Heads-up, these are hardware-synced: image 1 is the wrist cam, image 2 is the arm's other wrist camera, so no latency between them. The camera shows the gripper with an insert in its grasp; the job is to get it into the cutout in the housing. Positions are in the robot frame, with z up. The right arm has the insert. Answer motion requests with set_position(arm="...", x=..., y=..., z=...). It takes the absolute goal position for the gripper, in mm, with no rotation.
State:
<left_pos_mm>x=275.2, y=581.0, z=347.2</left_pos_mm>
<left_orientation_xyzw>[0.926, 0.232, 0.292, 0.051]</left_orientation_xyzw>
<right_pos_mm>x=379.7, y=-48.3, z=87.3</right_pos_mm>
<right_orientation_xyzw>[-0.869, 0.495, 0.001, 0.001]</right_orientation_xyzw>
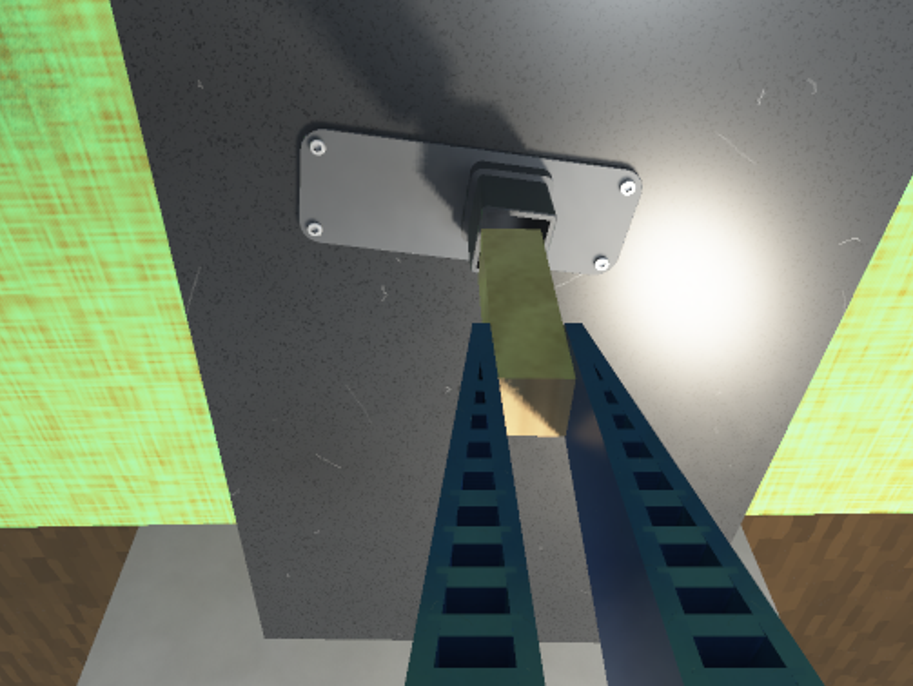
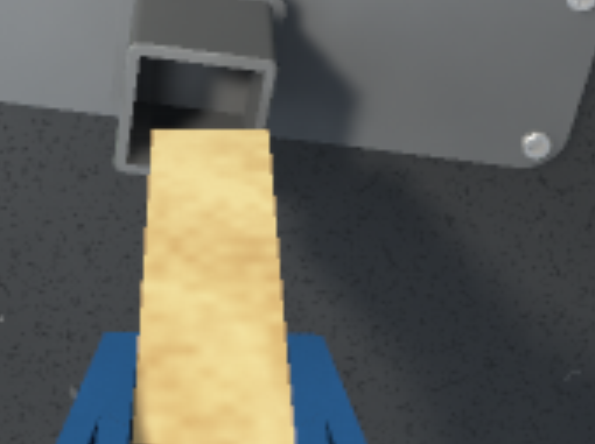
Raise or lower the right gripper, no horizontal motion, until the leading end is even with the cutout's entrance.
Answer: set_position(arm="right", x=379.7, y=-48.3, z=75.5)
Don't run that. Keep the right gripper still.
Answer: set_position(arm="right", x=379.7, y=-48.3, z=87.3)
